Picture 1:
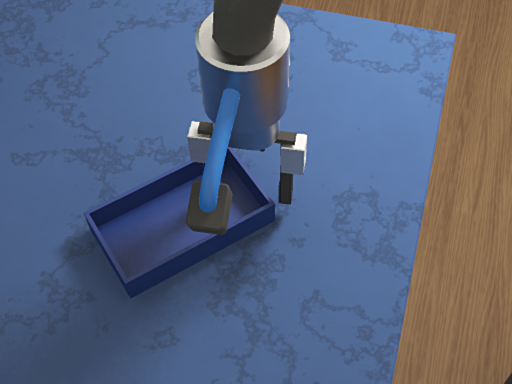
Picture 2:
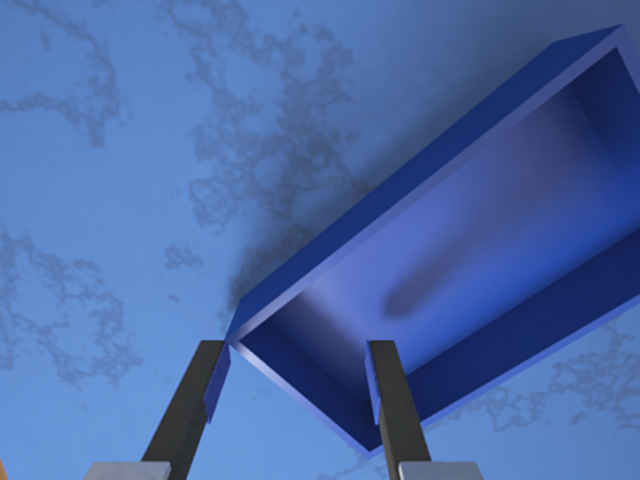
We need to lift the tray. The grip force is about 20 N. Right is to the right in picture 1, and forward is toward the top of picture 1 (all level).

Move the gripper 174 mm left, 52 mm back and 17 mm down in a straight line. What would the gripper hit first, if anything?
The tray
